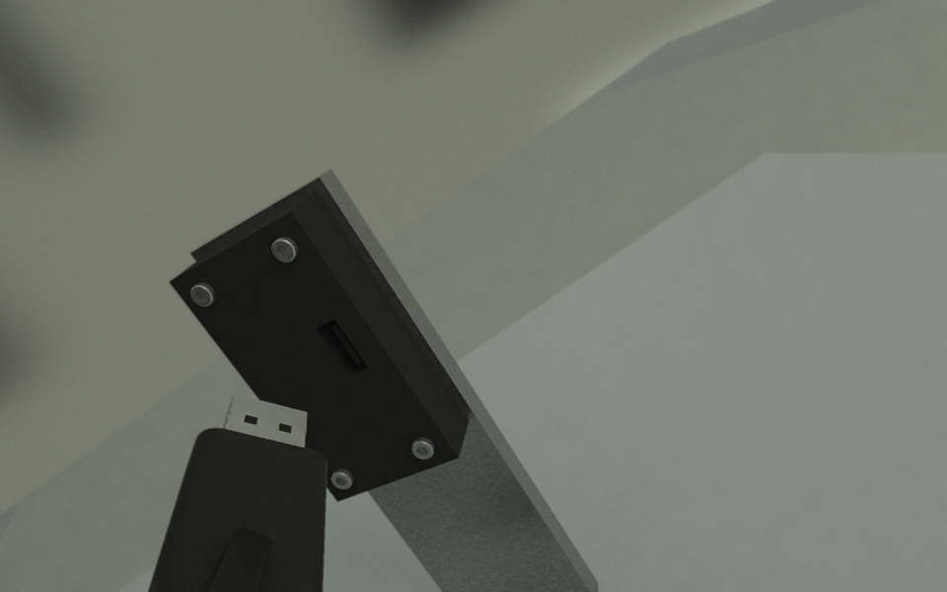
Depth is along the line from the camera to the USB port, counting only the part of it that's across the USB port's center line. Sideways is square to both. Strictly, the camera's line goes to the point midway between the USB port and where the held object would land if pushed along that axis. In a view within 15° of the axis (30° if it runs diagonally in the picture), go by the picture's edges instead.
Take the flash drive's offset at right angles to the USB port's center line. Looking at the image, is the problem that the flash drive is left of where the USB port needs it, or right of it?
It's left of it.
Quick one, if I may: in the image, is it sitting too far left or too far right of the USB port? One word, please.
left
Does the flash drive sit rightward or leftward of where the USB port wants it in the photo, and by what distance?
Leftward, 4.3 mm
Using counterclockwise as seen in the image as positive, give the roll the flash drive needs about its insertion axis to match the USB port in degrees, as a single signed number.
-35
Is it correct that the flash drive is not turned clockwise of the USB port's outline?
Yes
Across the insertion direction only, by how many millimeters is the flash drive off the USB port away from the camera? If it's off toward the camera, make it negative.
-3.1 mm
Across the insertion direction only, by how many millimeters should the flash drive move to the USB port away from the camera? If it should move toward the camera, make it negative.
+3.1 mm
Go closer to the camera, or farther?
Farther.
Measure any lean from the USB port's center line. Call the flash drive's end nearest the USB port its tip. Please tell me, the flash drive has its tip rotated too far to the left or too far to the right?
Too far to the left.
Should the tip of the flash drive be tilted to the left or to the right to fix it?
The tip should be tilted to the right.
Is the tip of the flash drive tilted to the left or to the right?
The tip is tilted to the left.
